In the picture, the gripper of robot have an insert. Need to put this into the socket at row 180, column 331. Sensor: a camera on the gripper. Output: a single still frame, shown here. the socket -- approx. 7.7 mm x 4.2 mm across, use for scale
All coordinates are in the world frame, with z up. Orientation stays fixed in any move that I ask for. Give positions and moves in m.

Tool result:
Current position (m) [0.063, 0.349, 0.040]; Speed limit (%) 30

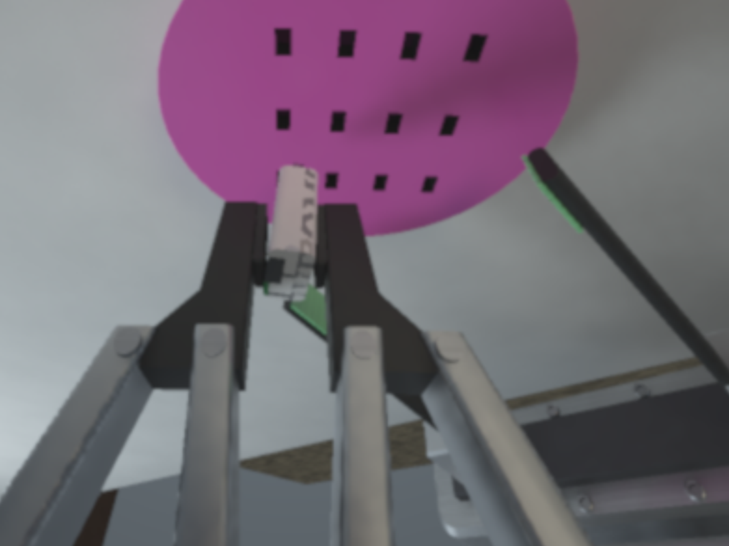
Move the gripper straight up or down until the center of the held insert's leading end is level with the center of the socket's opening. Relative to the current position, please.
[0.000, 0.000, -0.009]

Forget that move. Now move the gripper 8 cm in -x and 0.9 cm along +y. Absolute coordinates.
[-0.017, 0.358, 0.040]
